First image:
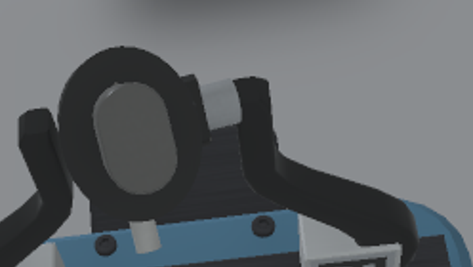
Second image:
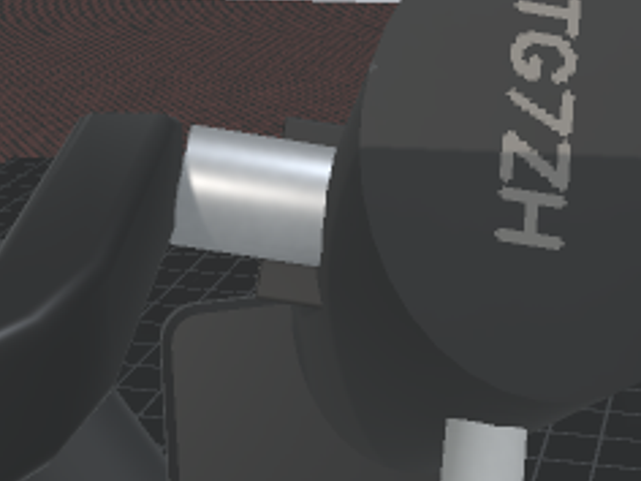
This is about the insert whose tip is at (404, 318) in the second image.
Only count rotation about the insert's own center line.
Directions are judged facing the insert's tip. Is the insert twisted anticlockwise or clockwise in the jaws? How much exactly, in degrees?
6° anticlockwise
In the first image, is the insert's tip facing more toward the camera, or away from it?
Toward
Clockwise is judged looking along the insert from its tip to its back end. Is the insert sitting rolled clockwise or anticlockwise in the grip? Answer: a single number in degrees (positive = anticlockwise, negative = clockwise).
+6
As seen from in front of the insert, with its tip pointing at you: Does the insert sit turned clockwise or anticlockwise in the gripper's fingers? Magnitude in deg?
6° anticlockwise
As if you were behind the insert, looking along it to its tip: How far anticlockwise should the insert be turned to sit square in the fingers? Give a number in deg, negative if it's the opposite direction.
+6
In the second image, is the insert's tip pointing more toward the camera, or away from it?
Away
